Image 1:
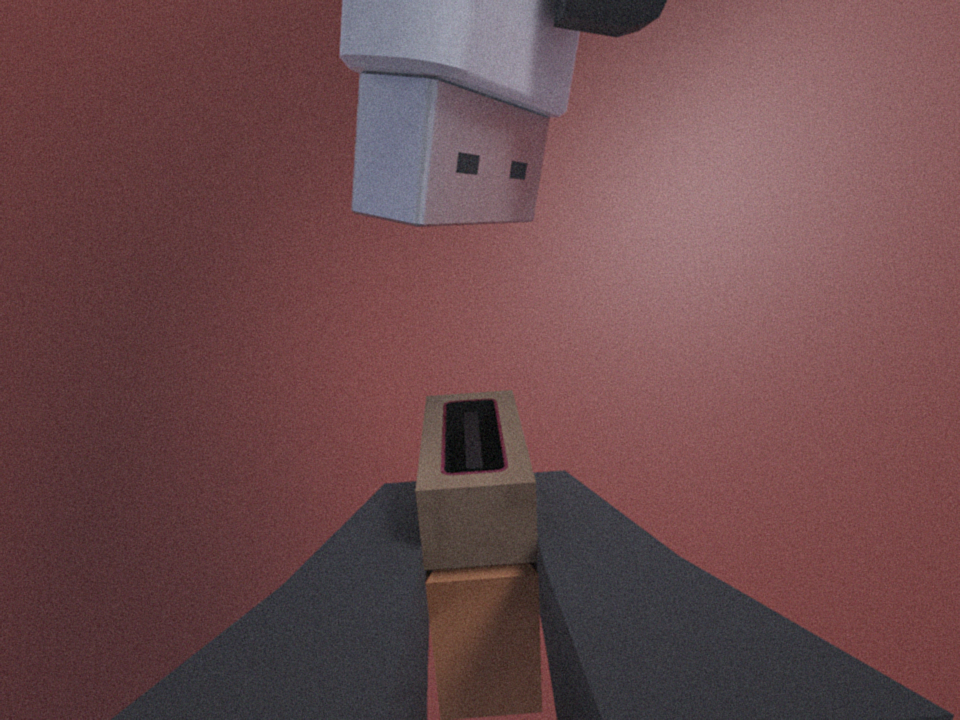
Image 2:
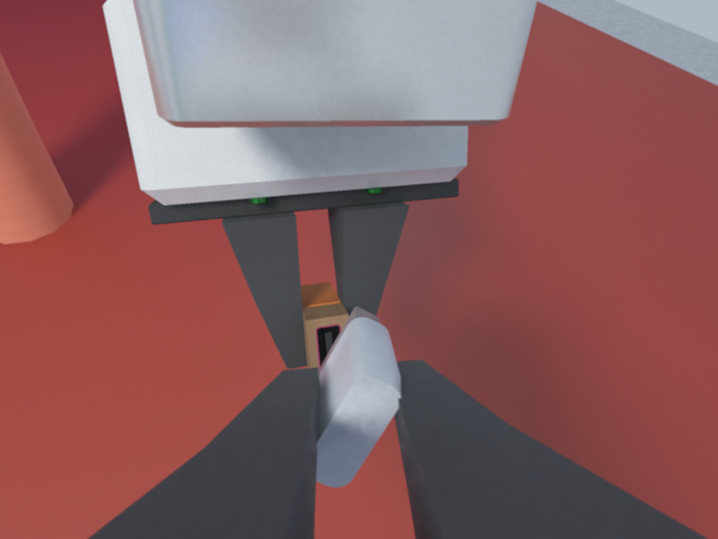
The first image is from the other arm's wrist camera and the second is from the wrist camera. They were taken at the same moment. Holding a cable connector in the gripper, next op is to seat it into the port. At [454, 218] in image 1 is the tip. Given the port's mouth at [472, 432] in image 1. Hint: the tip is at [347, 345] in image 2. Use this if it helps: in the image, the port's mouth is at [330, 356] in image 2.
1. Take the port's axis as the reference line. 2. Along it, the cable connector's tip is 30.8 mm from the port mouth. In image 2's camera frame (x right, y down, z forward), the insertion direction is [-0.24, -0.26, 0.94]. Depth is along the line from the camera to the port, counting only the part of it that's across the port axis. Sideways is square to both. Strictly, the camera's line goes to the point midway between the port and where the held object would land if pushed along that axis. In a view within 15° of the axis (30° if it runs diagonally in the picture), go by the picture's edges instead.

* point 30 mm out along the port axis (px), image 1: [456, 209]
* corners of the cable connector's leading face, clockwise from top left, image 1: [347, 212], [478, 211], [535, 222], [419, 227]
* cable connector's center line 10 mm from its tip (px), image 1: [468, 98]
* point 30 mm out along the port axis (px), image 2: [350, 408]
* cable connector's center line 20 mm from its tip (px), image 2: [349, 389]
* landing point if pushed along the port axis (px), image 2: [327, 304]
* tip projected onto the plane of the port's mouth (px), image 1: [474, 508]

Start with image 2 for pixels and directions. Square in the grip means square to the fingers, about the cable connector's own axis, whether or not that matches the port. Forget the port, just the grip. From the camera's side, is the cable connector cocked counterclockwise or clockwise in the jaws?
clockwise

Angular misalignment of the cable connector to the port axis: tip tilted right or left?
right

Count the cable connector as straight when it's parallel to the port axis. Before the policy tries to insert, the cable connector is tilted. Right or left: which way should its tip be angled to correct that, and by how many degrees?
Left, 11 degrees

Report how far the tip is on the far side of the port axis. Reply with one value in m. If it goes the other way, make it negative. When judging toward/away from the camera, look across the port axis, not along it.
-0.018

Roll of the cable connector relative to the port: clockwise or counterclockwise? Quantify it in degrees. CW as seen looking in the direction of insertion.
32° clockwise

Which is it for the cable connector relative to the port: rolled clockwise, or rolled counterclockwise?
clockwise

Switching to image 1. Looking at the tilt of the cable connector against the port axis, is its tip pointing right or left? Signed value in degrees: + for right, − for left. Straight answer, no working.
-11
